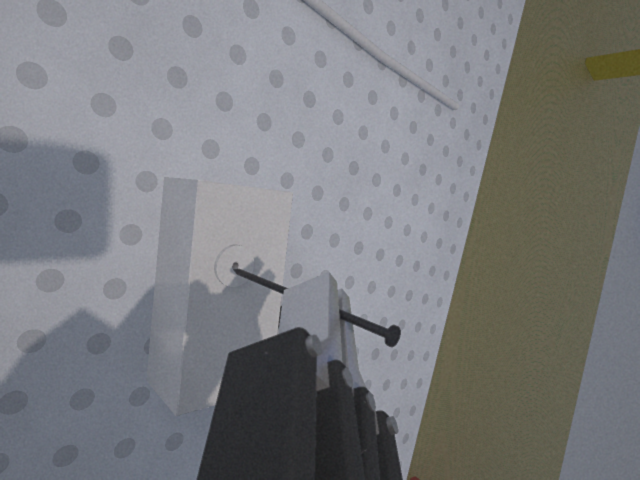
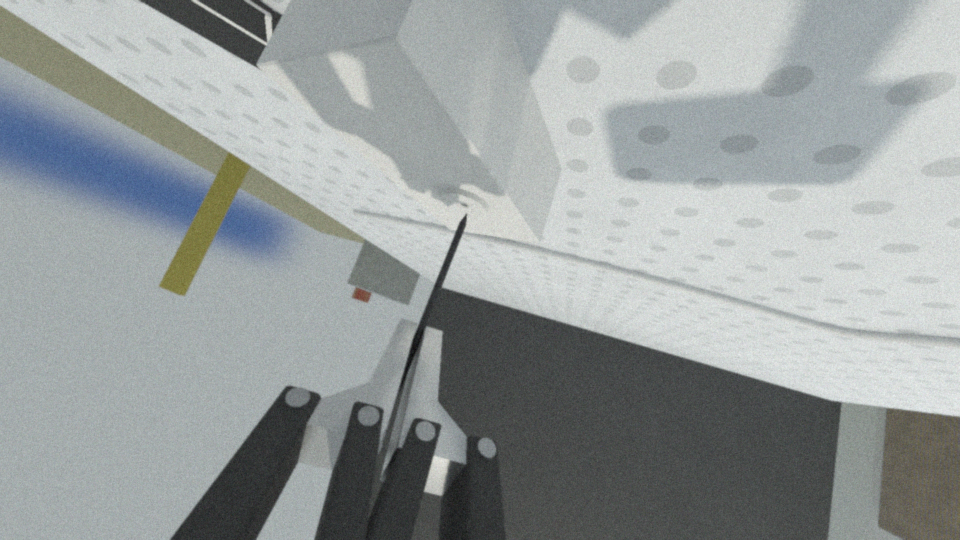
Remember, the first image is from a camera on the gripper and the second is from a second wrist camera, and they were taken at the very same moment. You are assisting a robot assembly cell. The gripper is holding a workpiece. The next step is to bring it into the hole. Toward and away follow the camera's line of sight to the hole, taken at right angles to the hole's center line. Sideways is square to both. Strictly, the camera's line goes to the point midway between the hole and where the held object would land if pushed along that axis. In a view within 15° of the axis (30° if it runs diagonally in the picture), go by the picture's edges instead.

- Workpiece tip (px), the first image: (233, 269)
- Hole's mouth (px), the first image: (236, 266)
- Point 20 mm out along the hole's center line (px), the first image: (262, 276)
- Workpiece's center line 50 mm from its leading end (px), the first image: (317, 304)
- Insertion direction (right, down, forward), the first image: [-0.66, -0.14, 0.74]
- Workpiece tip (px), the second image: (466, 213)
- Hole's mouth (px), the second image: (463, 205)
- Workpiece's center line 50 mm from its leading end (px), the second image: (411, 353)
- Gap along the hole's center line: 3 mm
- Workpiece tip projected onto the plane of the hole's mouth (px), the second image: (469, 205)
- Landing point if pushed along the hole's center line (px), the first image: (229, 268)

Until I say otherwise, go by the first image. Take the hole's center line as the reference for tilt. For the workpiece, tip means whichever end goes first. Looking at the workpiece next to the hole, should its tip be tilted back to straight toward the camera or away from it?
Its tip should be tilted back away from the camera.

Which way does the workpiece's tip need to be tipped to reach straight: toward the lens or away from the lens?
Away from the lens, by 2°.

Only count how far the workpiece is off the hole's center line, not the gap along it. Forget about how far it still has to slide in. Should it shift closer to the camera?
No

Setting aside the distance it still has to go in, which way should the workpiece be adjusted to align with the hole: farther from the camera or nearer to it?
Farther

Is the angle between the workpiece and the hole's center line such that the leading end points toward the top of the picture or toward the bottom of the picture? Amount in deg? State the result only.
0°

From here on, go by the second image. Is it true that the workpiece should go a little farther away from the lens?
Yes

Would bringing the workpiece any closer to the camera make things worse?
Yes
